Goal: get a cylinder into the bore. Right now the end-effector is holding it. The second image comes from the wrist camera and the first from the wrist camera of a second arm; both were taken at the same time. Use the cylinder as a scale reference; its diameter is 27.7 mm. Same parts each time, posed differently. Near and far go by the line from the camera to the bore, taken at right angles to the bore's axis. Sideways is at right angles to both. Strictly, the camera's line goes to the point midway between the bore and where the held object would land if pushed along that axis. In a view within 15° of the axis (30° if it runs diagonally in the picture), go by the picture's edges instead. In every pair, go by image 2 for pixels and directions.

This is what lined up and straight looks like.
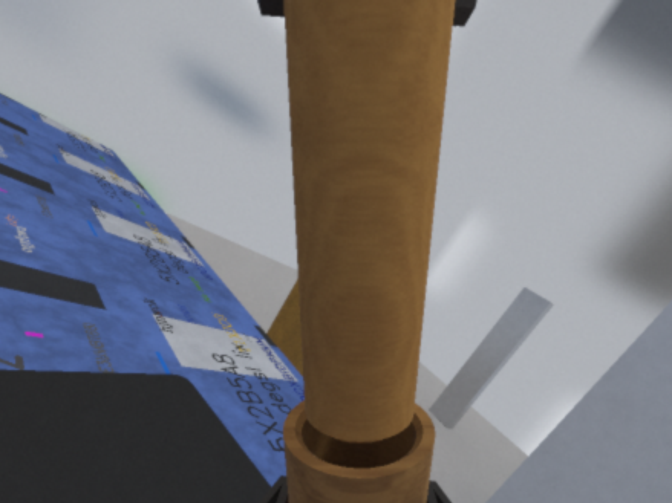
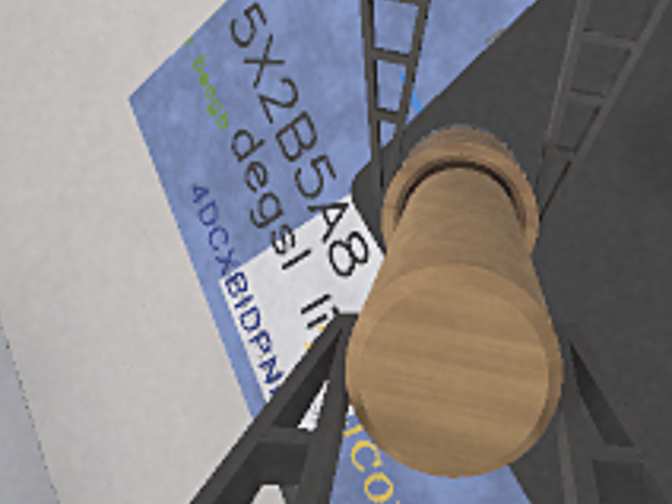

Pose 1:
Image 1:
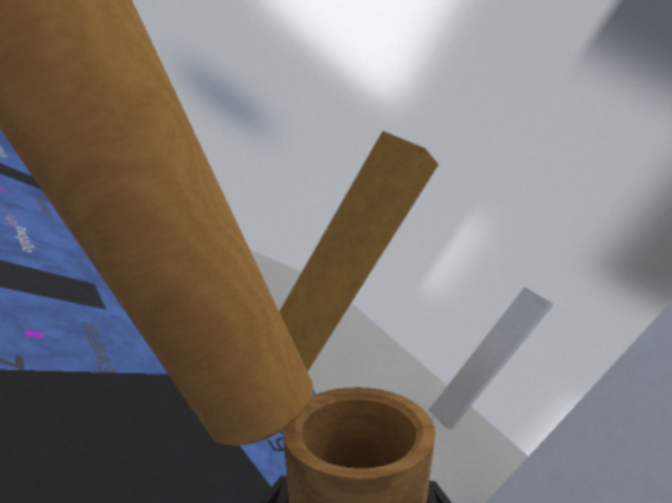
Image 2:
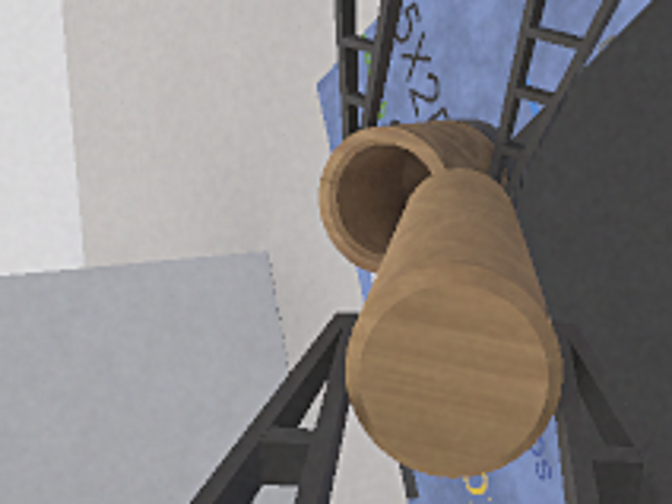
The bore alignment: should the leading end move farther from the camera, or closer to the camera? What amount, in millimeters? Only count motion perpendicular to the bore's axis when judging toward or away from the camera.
Farther, 21 mm
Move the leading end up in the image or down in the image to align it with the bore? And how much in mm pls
Up, 12 mm
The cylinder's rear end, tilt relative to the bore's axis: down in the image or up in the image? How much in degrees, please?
Down, 8.6 degrees
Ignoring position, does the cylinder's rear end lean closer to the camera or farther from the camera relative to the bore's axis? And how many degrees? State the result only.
Closer, 18.1 degrees
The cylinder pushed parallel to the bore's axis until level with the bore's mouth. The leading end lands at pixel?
(467, 219)
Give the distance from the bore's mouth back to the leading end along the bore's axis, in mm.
6 mm
